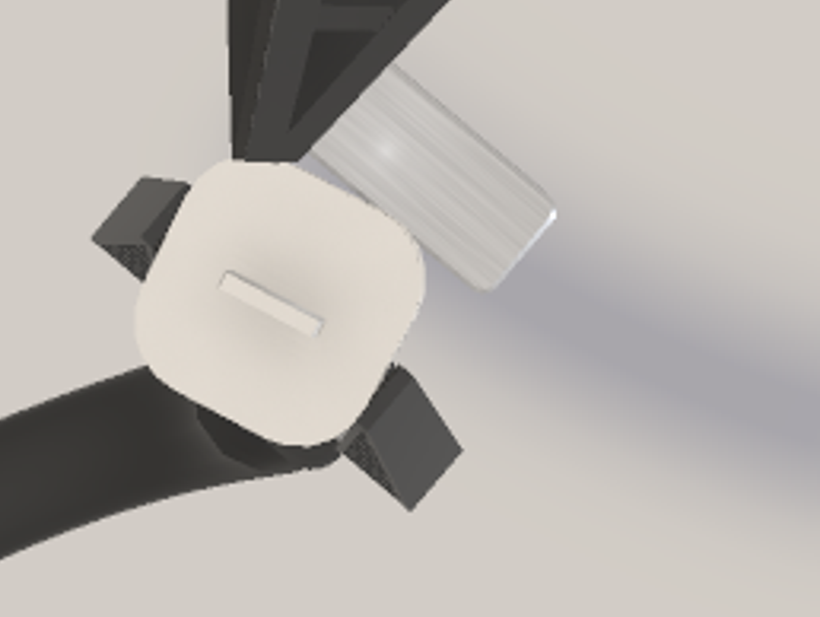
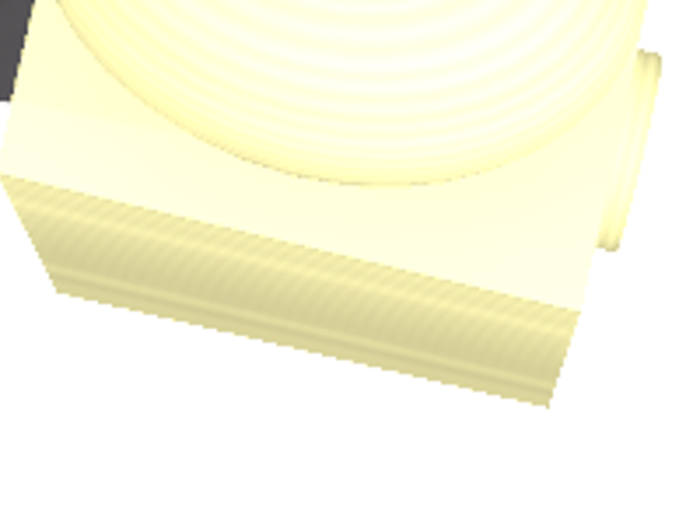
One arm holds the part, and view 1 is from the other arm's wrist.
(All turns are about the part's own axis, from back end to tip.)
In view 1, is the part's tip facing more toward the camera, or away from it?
Toward

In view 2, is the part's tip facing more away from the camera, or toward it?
Away

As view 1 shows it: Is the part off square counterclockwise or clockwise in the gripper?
Counterclockwise

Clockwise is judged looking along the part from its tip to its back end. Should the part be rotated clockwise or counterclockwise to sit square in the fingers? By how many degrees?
Clockwise, 12.5°

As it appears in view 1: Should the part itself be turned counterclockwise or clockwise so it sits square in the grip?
Clockwise

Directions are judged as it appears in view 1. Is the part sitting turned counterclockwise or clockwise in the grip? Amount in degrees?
Counterclockwise, 12.5°
